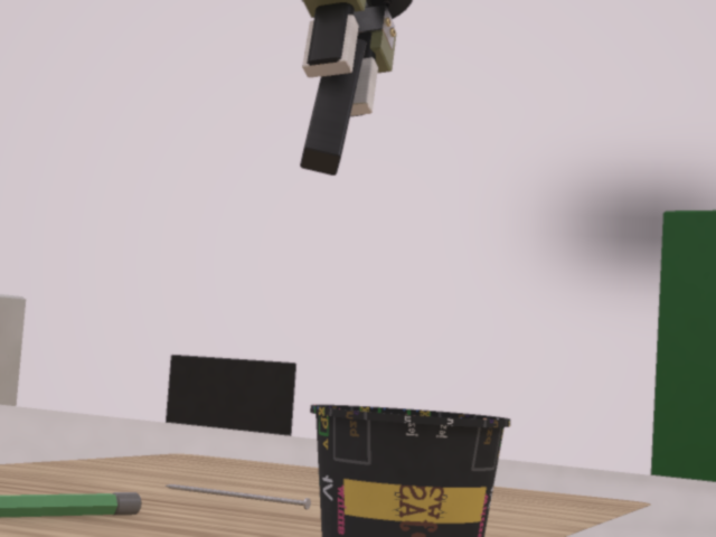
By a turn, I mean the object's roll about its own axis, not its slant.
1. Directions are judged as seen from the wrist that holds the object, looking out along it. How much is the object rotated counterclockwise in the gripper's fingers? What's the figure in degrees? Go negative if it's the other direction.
28
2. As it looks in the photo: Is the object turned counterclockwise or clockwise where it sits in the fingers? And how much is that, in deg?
28° clockwise
